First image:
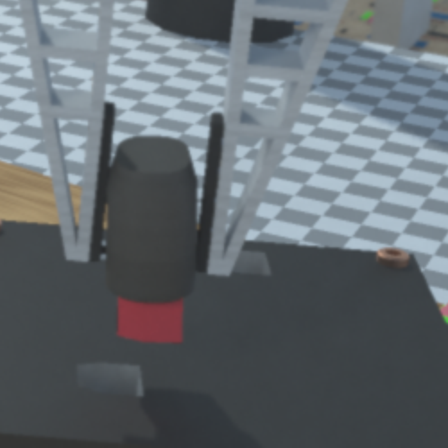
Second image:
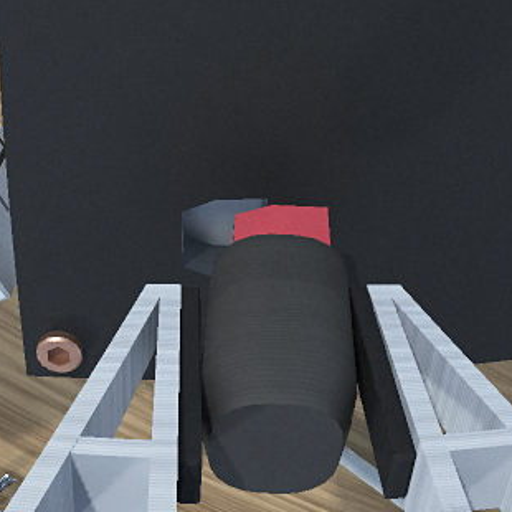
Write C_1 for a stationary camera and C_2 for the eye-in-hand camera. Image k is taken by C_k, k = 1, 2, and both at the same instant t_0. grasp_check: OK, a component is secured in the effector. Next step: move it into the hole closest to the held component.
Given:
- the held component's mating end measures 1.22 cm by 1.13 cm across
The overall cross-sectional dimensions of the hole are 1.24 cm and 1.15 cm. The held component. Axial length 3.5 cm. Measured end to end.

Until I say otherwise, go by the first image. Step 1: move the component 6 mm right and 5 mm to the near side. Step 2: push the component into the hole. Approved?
Not yet. That move goes the wrong way. Tilt the component's back end 4 degrees right and 9 degrees to the far side, pivoting on its tip. Roll it 2 degrees counterclockwise, as seen from its back end. Move the component 6 mm left and 5 mm to the near side. Then push it straight in.
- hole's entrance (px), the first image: (109, 378)
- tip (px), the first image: (149, 324)
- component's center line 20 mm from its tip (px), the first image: (151, 227)
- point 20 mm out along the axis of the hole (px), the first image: (119, 274)
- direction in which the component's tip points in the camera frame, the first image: [0.02, 0.93, 0.38]
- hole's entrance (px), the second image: (224, 239)
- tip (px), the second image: (278, 242)
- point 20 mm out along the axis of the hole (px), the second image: (229, 319)
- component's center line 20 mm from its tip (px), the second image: (277, 351)
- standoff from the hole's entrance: 9 mm
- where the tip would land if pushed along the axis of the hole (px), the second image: (272, 210)
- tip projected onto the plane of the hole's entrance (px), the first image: (144, 370)
